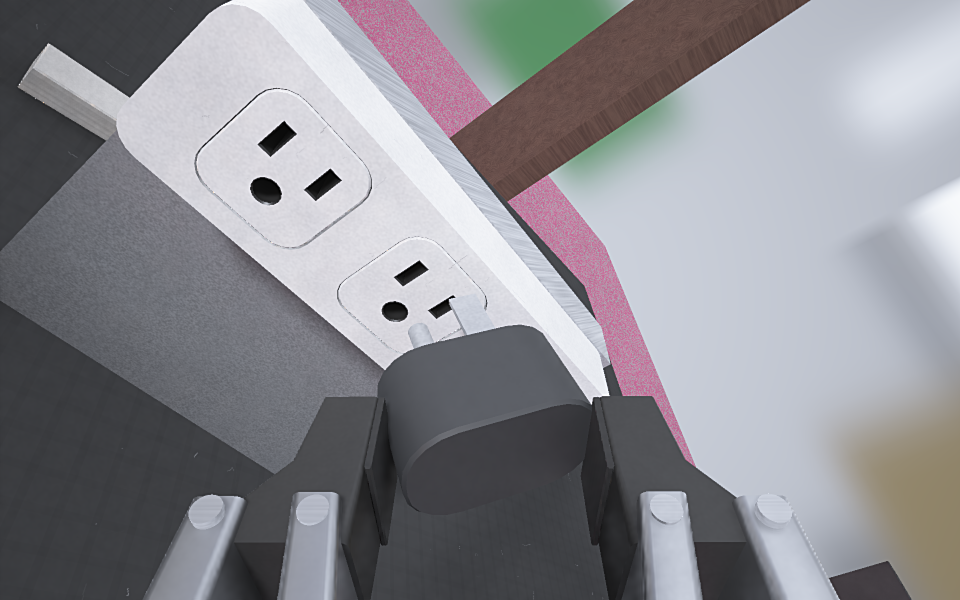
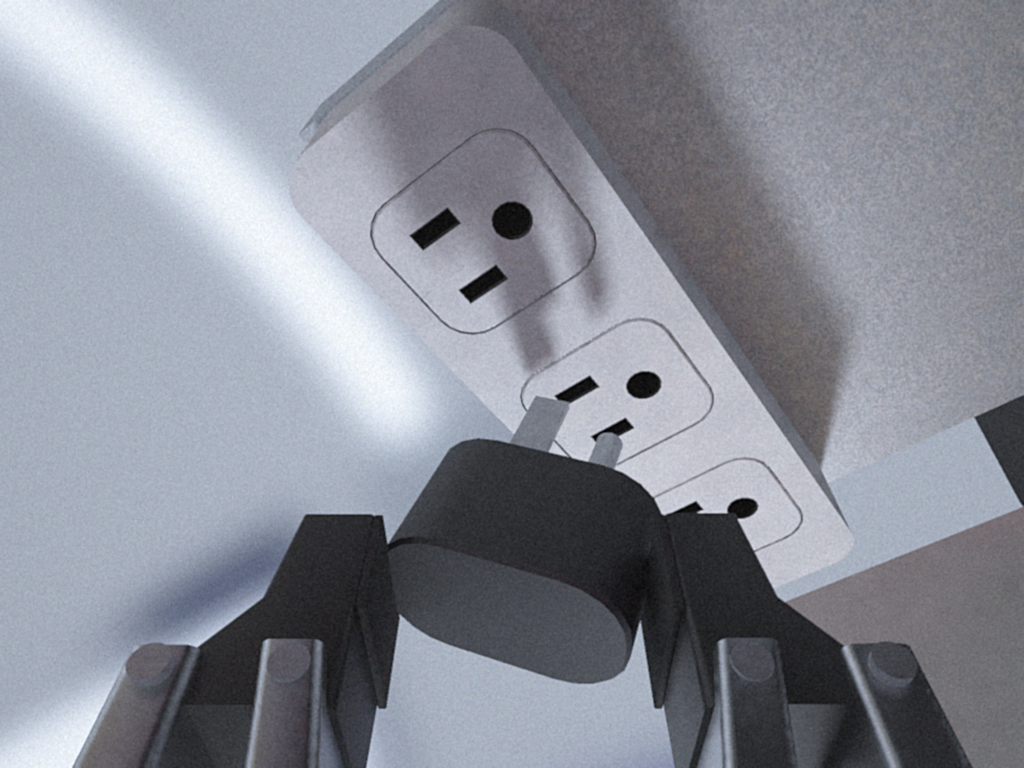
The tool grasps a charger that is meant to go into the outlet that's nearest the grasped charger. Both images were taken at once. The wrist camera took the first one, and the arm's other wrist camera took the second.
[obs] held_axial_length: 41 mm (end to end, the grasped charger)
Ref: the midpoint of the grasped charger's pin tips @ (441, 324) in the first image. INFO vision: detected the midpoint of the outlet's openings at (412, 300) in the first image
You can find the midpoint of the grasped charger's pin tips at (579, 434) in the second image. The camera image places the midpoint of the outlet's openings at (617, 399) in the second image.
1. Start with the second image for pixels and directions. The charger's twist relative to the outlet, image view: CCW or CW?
CW
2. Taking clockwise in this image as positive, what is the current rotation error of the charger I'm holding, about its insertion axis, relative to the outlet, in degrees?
+36°
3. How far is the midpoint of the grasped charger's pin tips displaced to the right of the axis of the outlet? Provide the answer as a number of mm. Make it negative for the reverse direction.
-7.9
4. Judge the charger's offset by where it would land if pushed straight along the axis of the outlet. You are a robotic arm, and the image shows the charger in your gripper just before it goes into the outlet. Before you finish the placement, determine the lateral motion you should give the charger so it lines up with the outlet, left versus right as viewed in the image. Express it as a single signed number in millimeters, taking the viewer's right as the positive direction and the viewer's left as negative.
+7.9 mm
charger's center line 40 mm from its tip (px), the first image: (503, 456)
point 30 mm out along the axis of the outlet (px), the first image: (397, 388)
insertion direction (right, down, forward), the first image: [0.00, -0.60, 0.80]
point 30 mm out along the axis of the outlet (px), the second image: (638, 515)
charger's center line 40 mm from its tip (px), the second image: (501, 608)
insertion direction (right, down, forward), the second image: [0.00, -0.60, 0.80]
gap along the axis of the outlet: 9.7 mm
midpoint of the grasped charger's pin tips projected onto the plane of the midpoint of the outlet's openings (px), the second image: (575, 401)
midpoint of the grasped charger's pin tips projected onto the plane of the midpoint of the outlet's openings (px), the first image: (444, 299)
